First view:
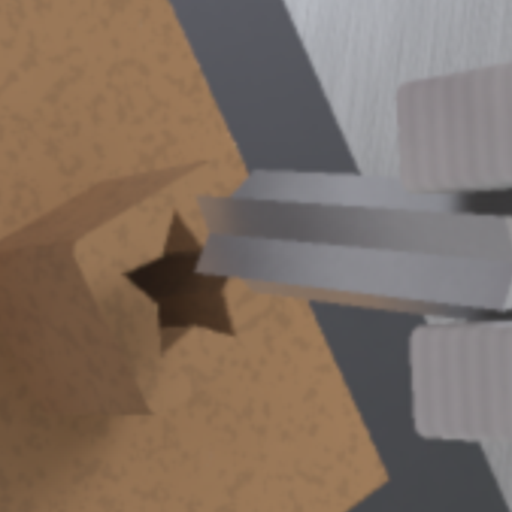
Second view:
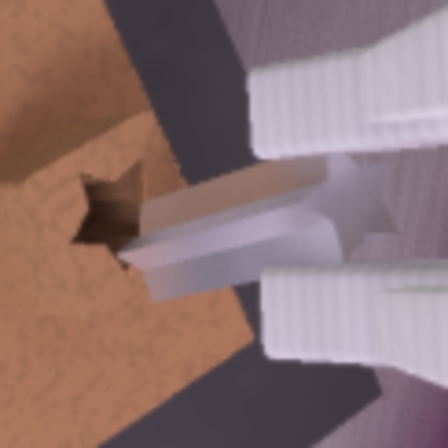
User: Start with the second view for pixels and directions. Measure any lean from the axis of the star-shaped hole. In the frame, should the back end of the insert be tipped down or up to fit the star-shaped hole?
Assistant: down
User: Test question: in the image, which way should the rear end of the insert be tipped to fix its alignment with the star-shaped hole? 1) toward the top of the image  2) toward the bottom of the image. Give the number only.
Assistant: 2
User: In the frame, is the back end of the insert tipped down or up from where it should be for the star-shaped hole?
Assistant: up
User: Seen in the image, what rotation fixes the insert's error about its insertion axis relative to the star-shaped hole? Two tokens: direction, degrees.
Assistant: anticlockwise 25.0
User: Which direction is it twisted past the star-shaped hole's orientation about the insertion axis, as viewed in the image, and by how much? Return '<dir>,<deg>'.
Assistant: clockwise,25.0
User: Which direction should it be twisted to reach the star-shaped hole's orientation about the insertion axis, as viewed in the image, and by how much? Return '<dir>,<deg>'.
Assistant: counterclockwise,25.0
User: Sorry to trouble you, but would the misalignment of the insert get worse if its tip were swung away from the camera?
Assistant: Yes
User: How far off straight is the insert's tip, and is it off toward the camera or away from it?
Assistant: 2.9°, away from the camera
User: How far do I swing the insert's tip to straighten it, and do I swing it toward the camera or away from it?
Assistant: 2.9°, toward the camera
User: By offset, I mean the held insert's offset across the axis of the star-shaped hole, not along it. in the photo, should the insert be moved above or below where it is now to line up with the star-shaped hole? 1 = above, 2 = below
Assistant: 1
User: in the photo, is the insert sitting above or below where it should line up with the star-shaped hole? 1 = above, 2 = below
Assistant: 2
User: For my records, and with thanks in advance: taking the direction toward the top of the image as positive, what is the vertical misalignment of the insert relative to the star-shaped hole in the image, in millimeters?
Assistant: -4.6 mm
